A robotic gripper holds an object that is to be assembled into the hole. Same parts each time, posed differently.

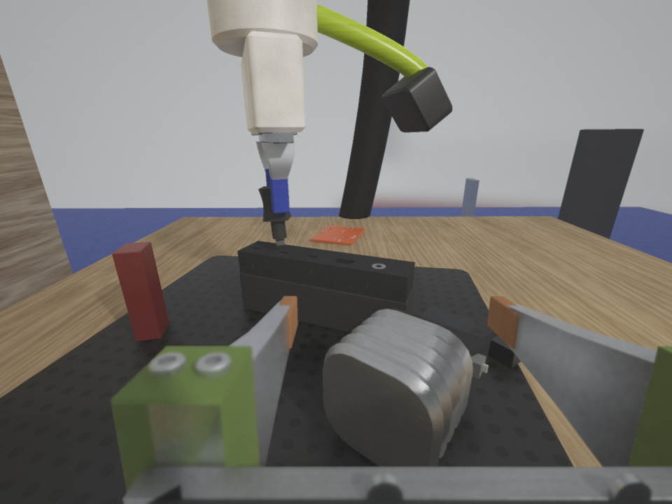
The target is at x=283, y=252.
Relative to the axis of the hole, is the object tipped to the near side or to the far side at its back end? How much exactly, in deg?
1° to the far side

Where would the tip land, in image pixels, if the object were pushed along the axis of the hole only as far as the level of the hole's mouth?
x=281, y=251

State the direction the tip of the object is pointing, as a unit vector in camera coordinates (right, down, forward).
[0.06, 0.94, 0.34]

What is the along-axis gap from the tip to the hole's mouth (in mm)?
6.0

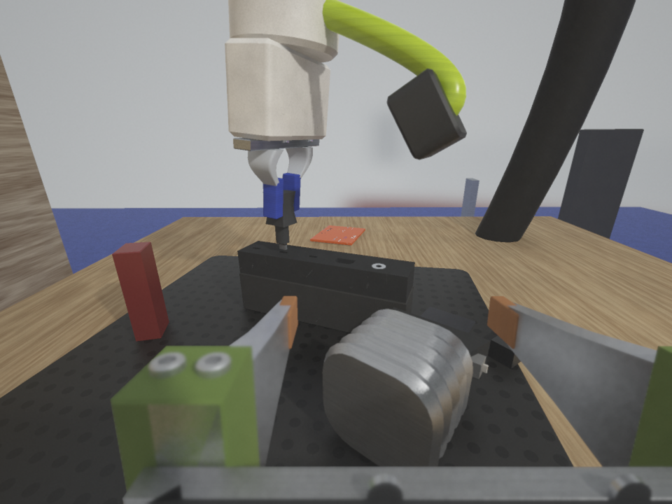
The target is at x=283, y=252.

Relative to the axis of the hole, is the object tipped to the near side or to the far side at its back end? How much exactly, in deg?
0°

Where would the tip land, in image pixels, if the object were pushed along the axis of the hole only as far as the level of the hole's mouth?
x=283, y=252

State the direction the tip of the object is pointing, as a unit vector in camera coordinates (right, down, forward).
[0.01, 0.93, 0.36]

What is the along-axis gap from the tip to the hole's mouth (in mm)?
2.8

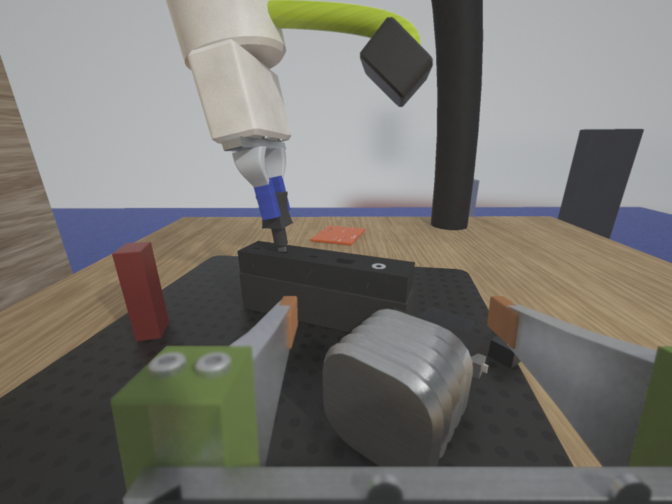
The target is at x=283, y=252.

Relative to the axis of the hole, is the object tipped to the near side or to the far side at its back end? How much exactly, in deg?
1° to the far side

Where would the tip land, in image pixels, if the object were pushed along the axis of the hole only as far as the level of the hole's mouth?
x=282, y=252

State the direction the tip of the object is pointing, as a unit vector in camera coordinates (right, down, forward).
[0.12, 0.93, 0.35]

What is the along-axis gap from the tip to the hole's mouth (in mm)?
1.5

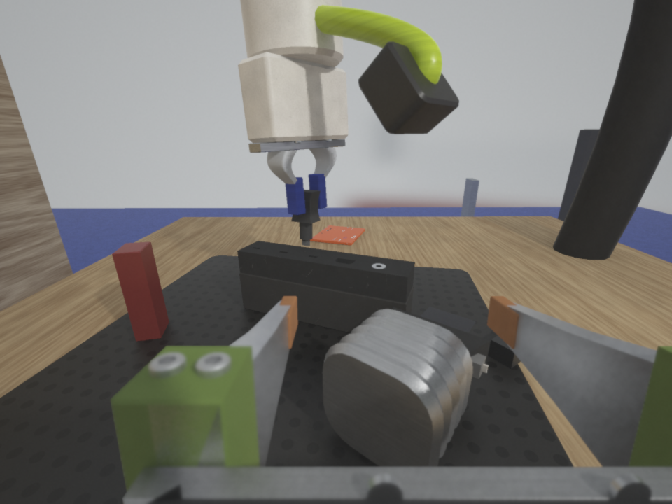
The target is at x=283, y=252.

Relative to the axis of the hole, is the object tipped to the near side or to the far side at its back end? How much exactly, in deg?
3° to the far side

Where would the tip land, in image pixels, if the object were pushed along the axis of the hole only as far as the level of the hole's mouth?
x=306, y=246

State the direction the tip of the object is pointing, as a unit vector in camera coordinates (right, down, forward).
[-0.02, 0.96, 0.29]

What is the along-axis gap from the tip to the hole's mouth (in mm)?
0.5
